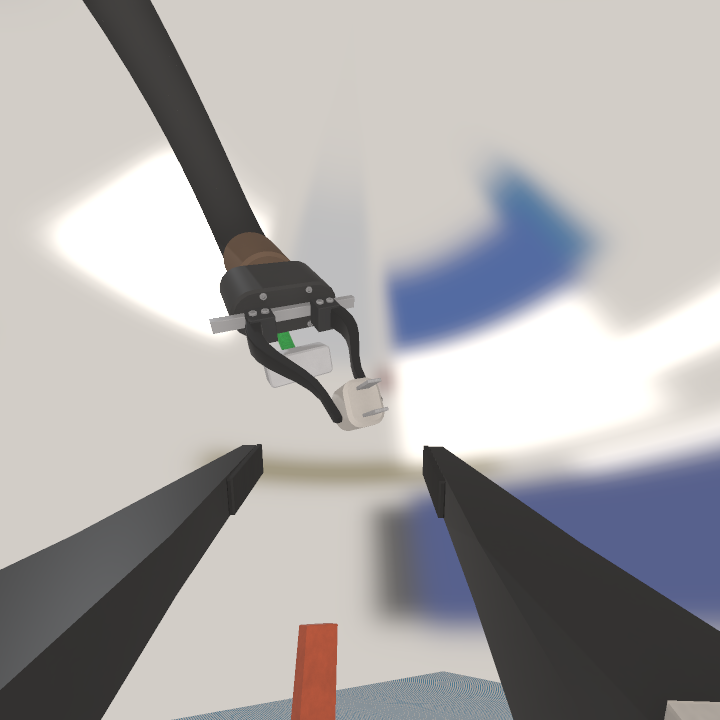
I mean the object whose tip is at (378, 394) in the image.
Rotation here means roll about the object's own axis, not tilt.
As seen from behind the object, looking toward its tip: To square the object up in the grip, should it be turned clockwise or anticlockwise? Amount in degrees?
Clockwise, 8 degrees

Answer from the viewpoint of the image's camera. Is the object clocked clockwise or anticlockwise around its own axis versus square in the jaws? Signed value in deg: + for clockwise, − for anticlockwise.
8

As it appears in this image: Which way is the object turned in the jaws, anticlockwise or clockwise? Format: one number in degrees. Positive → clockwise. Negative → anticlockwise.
8
